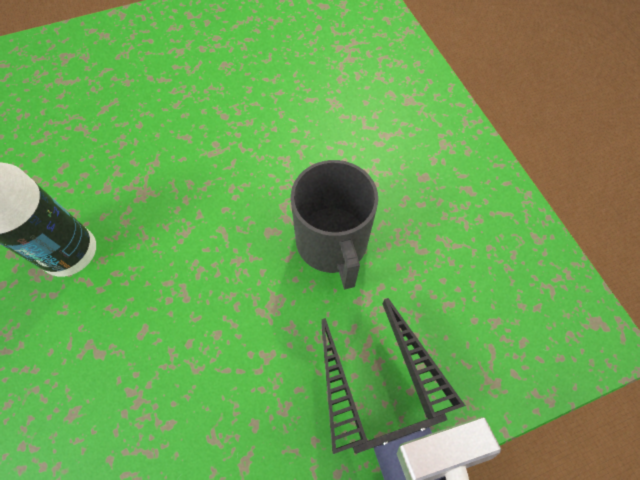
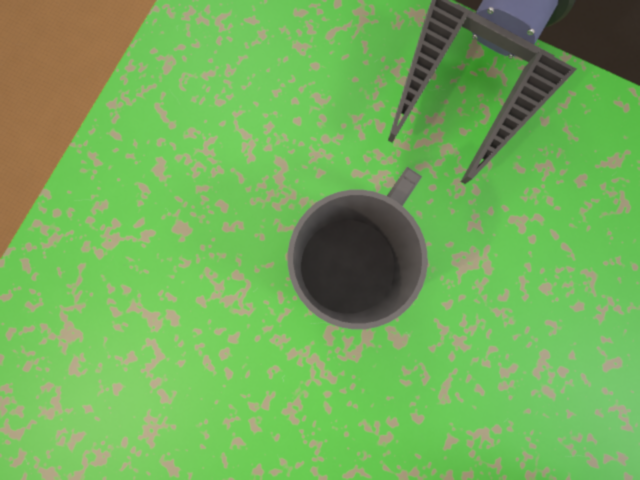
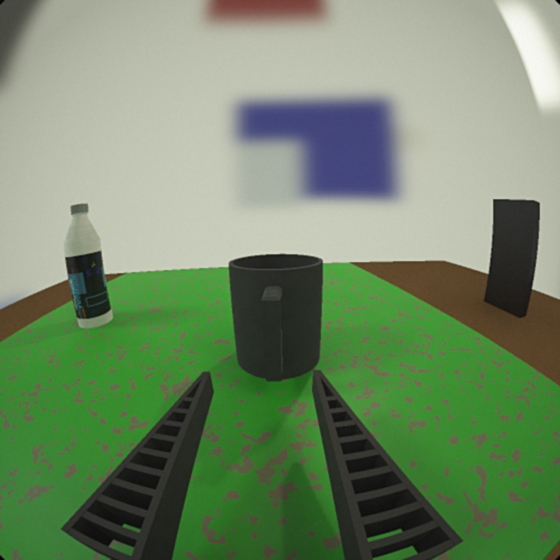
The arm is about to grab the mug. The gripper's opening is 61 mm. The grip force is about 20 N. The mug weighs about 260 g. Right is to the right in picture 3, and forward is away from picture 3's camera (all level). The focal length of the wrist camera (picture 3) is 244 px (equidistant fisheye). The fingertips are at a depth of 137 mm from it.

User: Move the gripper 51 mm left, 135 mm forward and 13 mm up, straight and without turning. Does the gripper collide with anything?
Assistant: Yes

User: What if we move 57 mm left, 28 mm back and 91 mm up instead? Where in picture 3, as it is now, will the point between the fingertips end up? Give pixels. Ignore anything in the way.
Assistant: [116, 237]

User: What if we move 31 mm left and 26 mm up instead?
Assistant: [205, 345]

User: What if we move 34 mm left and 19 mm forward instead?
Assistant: [213, 364]

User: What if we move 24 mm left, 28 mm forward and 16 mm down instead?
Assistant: [232, 376]
